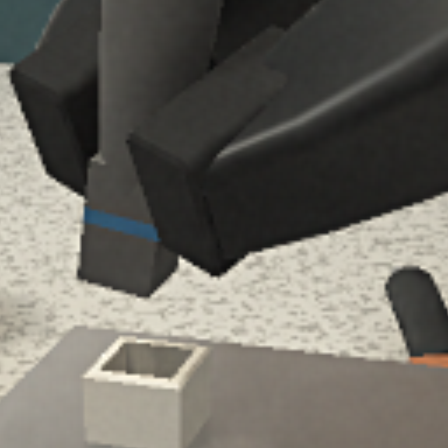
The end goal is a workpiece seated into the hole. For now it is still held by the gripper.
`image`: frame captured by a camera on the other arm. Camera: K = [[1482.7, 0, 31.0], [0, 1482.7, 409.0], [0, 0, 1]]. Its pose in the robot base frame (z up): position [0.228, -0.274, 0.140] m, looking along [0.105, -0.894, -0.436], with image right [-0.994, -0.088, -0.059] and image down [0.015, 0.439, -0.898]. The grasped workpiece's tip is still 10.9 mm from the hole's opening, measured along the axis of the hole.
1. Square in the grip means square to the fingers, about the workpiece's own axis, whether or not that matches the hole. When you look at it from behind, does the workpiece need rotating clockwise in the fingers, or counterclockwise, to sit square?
clockwise

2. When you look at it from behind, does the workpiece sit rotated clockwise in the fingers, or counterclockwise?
counterclockwise
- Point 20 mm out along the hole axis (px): (143, 182)

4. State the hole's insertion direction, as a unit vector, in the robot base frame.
[0.00, 0.00, -1.00]

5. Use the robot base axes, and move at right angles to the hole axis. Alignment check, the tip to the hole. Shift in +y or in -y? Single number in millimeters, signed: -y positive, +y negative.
2.9
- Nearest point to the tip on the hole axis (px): (145, 265)

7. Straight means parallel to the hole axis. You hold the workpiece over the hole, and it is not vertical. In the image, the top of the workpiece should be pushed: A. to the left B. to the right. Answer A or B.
A
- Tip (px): (127, 276)

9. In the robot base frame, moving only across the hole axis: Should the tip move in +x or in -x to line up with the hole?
-x

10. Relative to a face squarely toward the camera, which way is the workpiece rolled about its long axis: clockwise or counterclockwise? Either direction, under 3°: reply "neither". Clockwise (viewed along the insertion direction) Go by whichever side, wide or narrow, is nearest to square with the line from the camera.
Clockwise

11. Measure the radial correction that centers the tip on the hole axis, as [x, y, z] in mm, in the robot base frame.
[-1.8, -2.9, 0.0]
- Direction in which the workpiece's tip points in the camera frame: [-0.08, 0.85, 0.52]
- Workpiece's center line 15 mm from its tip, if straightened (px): (122, 135)

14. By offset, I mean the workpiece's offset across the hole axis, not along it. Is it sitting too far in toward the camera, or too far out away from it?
Too far in toward the camera

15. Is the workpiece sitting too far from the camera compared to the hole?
No

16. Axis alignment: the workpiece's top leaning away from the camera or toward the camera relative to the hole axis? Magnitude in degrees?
Toward, 5°

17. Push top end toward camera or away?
away
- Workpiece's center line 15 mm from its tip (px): (144, 139)
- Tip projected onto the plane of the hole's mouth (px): (130, 371)
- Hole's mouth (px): (147, 359)
